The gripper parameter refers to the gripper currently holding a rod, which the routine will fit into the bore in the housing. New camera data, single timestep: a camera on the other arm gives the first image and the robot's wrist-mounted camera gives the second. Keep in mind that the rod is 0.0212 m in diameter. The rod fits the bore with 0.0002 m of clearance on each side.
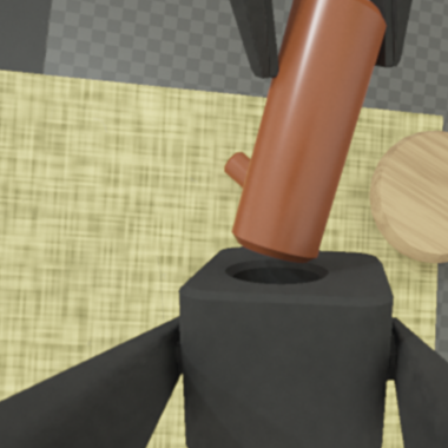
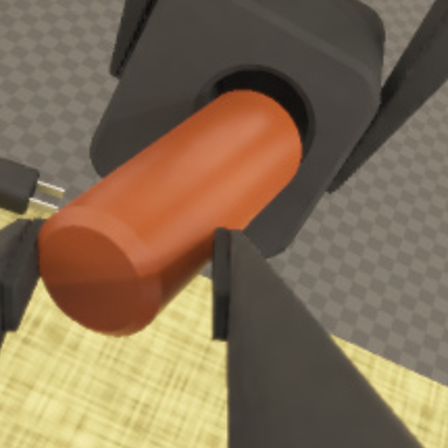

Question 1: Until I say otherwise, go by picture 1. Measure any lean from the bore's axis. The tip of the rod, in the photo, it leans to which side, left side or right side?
left

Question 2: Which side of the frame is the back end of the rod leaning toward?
Right

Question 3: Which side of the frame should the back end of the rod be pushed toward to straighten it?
Left

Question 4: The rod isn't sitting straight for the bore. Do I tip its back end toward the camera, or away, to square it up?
Toward

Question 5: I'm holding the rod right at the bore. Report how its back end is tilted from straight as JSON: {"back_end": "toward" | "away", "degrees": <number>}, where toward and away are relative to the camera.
{"back_end": "away", "degrees": 4}

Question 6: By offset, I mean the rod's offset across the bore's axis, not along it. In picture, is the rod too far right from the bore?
No

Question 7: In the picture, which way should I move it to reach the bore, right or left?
right

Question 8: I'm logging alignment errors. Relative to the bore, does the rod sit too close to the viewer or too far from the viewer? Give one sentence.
It sits too far from the viewer.
